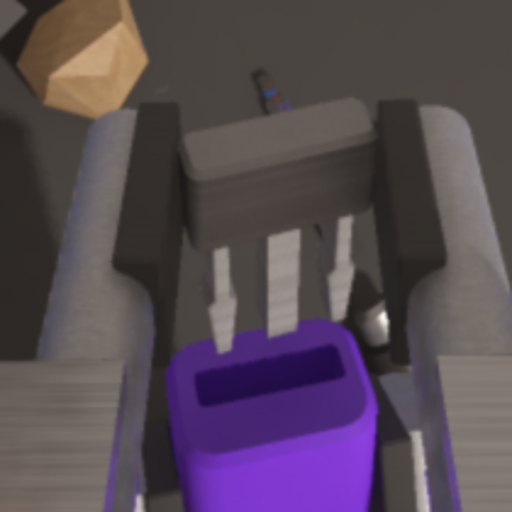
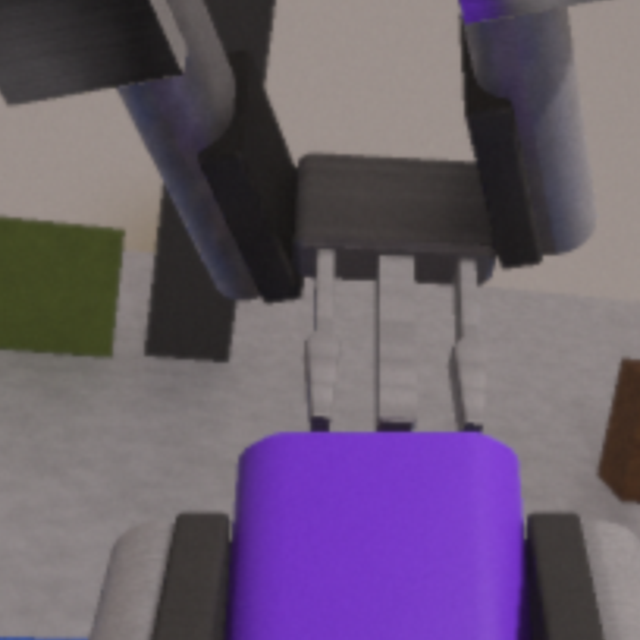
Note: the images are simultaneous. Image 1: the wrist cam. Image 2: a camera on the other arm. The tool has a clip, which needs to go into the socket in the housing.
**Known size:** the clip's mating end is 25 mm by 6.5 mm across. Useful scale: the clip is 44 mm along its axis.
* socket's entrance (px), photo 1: x=269, y=374
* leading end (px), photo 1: x=276, y=319
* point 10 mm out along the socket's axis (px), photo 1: x=269, y=335
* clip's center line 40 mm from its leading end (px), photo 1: x=278, y=152
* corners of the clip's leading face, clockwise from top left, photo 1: x=206, y=320, x=331, y=286, x=345, y=317, x=217, y=353
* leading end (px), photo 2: x=395, y=432
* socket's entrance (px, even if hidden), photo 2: x=381, y=486
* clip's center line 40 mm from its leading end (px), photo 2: x=394, y=194
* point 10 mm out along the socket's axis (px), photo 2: x=381, y=419
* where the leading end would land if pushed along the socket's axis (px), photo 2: x=396, y=498
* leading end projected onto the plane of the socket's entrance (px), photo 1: x=276, y=358

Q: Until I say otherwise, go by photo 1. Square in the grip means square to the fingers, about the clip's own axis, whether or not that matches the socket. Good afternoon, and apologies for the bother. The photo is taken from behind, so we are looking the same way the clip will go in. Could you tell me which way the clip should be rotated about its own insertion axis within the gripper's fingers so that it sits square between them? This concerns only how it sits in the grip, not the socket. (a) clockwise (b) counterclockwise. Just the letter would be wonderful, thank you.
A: a

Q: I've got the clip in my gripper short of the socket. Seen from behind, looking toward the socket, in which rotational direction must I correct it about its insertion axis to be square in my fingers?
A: Clockwise

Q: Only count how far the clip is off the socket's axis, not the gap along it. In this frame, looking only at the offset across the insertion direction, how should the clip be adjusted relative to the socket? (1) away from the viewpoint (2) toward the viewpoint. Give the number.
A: 2

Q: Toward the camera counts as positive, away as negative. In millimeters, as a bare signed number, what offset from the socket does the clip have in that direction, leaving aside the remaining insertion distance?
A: -3.3

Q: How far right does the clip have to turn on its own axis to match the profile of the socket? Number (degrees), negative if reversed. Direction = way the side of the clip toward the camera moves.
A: -5

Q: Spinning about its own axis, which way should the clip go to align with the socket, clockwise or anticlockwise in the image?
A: It should go clockwise.

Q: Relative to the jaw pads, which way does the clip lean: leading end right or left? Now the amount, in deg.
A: left, 1 deg

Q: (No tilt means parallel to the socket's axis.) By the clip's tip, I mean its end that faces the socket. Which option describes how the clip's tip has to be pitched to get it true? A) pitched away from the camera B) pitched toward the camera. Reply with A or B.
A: B

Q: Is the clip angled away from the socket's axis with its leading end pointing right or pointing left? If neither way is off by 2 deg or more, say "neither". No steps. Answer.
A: neither

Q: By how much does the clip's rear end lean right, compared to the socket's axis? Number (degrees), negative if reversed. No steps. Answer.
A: 1

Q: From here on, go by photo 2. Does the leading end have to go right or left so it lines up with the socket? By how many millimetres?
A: left, 1.9 mm

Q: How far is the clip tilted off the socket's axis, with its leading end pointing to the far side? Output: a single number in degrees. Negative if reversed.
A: 4

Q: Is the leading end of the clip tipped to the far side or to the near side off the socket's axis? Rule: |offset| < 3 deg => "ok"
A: far side
